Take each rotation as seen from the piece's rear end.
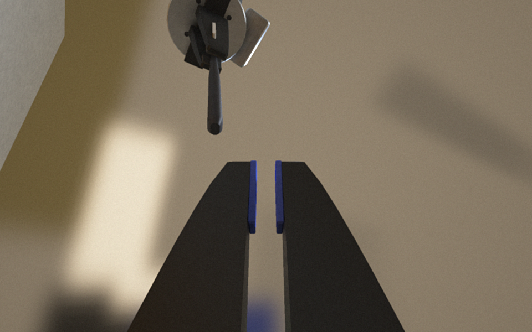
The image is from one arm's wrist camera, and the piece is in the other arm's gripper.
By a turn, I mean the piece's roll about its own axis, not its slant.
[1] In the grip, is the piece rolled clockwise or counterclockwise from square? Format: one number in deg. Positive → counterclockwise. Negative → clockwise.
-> -21
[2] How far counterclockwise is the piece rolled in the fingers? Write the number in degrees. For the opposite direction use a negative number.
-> -21
